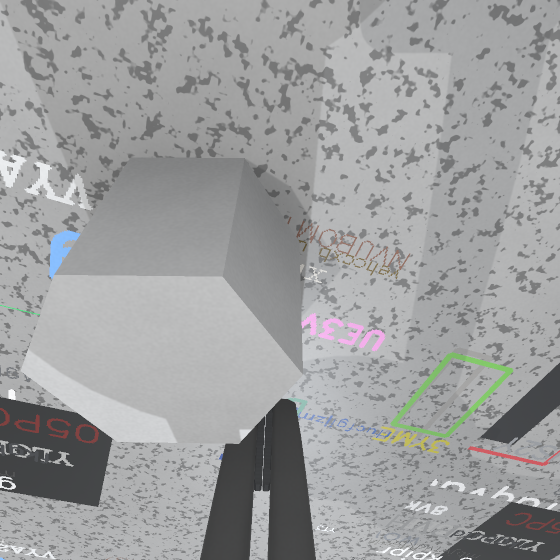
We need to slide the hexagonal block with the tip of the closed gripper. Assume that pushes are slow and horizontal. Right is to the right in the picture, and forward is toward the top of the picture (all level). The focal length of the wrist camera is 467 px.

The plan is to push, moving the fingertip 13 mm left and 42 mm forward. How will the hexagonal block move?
It slides along with almost no turn.
